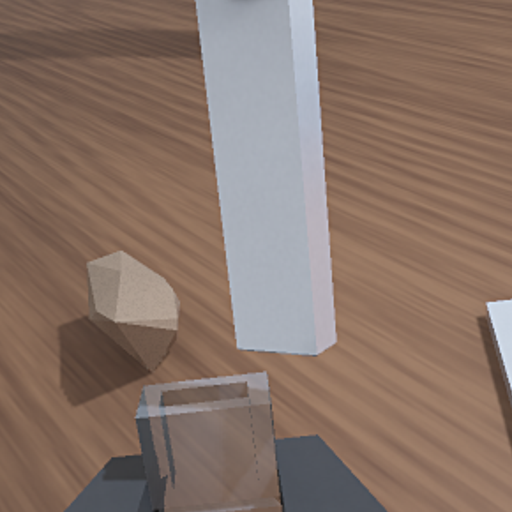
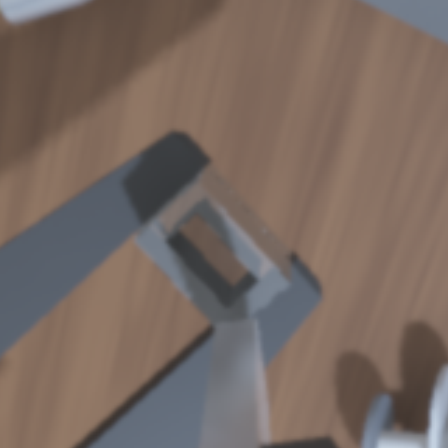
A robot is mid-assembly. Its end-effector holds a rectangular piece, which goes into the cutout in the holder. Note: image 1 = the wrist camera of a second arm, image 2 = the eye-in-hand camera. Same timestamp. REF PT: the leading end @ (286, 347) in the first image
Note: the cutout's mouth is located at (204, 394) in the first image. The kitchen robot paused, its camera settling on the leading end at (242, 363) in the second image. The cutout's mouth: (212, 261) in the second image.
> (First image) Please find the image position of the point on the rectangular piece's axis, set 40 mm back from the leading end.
(256, 33)
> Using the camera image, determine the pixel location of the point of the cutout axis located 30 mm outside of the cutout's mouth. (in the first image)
(175, 191)
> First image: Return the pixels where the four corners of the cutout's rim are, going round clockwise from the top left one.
(161, 391), (247, 381), (248, 397), (158, 407)
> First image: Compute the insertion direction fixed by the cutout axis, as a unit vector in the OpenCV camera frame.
[0.11, 0.91, 0.41]
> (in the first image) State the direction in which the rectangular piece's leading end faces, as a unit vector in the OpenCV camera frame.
[0.12, 0.92, 0.37]
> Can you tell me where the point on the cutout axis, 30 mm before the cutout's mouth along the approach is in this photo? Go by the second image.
(196, 314)
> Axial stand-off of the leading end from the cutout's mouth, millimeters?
8 mm
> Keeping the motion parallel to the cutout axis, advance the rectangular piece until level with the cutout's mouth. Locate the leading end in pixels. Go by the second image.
(244, 348)
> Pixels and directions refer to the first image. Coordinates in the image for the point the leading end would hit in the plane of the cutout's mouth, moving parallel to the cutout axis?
(291, 398)
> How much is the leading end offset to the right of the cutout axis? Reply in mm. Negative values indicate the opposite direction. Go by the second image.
5
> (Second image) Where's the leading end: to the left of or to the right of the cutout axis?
right
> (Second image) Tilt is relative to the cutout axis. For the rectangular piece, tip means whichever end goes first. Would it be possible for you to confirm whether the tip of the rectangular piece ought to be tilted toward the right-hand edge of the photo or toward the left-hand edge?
It ought to be tilted toward the right-hand edge.
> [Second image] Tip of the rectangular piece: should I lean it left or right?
Right.
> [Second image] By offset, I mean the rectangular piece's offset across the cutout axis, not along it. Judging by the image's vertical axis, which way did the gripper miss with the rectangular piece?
Down
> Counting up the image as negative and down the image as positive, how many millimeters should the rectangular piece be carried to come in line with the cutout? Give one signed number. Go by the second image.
-13 mm
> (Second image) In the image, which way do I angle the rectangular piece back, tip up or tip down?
Tip up
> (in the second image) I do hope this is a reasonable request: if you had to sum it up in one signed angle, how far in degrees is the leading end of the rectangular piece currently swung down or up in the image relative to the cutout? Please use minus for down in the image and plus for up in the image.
-2°
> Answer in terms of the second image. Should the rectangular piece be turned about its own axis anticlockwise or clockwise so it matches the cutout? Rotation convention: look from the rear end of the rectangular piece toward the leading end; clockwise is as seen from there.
anticlockwise
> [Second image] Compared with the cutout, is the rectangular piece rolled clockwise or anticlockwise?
clockwise
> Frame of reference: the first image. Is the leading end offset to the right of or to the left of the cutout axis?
right
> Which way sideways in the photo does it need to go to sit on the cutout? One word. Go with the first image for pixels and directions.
left
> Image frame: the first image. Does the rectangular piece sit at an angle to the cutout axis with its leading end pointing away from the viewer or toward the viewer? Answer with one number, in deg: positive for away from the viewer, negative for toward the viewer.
-2
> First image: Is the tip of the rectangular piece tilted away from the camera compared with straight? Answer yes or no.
no
